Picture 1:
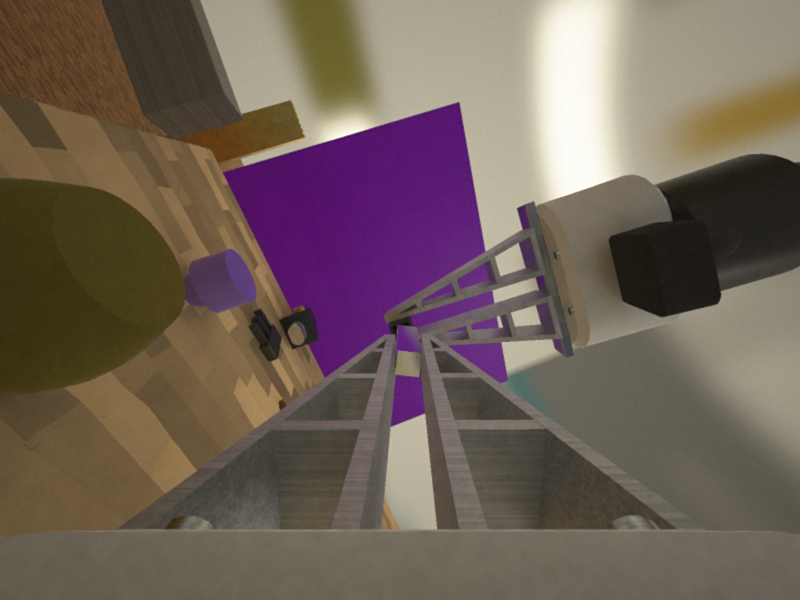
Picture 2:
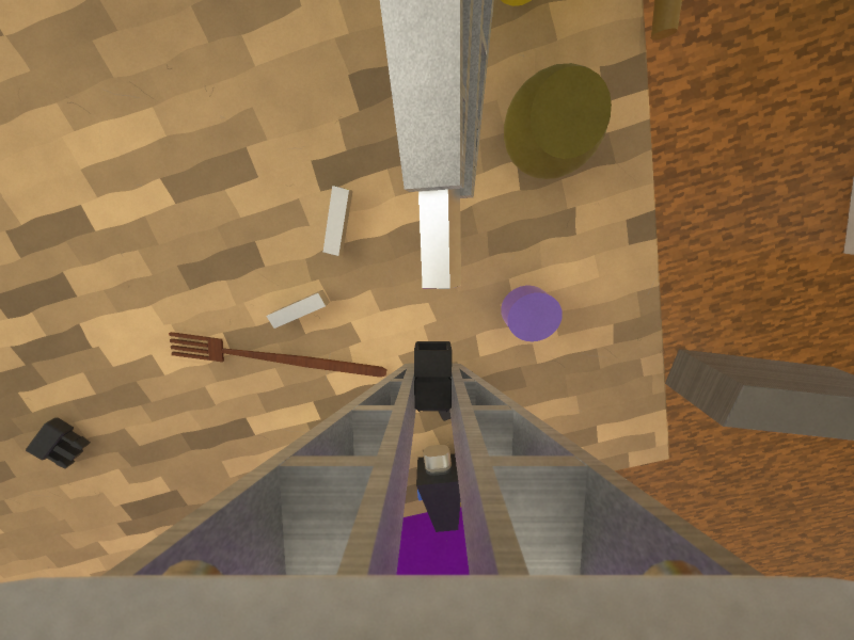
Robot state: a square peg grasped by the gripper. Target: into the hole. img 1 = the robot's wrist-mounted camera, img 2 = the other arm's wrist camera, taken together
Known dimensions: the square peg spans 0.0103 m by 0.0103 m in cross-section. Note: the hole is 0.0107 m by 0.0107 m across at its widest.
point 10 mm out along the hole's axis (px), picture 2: [432, 319]
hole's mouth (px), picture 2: [432, 345]
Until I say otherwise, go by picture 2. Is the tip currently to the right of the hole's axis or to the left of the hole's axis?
right
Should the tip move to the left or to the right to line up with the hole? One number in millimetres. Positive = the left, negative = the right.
3.3
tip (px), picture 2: [442, 287]
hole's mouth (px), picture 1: [402, 332]
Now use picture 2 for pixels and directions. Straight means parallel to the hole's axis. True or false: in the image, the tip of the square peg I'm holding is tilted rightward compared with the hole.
True
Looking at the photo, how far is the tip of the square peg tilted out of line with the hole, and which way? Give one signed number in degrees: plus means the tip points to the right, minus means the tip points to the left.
2°
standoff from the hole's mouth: 22.3 mm
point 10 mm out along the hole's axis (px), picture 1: [402, 336]
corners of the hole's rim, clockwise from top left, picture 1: [391, 327], [407, 321], [413, 337], [396, 342]
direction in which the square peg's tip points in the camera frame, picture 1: [-0.02, -0.17, 0.99]
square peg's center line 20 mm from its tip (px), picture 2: [440, 228]
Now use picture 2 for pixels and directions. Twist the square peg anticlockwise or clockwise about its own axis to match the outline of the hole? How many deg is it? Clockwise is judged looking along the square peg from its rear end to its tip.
26° anticlockwise
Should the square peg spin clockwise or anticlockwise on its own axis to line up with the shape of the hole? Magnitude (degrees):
26° anticlockwise
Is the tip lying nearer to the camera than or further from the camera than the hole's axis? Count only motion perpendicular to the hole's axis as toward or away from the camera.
nearer
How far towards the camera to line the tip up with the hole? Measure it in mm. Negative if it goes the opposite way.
-3.6
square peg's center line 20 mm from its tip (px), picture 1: [407, 346]
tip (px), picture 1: [406, 335]
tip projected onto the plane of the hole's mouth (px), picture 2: [441, 348]
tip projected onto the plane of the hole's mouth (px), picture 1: [406, 325]
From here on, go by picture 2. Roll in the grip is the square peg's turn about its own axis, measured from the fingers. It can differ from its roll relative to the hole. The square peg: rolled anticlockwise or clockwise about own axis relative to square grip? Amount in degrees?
8° clockwise
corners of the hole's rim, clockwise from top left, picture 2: [419, 342], [446, 342], [447, 349], [418, 349]
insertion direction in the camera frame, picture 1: [0.01, -0.15, 0.99]
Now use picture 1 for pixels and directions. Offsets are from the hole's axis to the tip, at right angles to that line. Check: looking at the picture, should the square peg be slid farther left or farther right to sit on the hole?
Farther left
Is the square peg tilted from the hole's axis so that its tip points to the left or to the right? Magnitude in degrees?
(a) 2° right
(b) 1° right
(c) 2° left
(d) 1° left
c
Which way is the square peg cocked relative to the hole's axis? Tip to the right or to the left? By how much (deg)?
2° left
